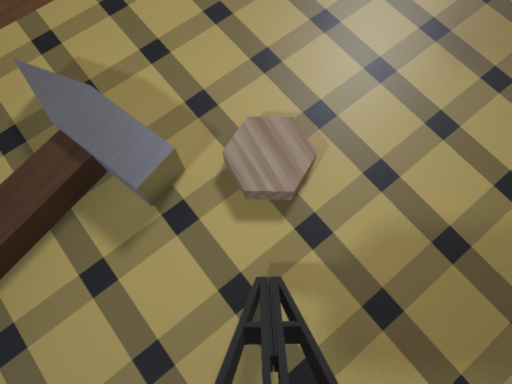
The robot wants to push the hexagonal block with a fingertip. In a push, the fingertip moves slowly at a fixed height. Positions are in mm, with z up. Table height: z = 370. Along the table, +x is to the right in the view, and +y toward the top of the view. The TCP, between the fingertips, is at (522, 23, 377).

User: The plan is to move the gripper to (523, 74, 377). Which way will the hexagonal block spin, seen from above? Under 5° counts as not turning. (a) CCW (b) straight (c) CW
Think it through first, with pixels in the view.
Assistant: The push goes from (268, 283) to (269, 176).
In the view, it goes mostly up.
The center of mass is at (269, 157).
The push's line passes through the center of mass.
Pushing up, through the center of mass, slides it with almost no turn.
Answer: b

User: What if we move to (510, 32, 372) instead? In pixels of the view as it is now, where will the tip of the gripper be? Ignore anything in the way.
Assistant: (243, 263)
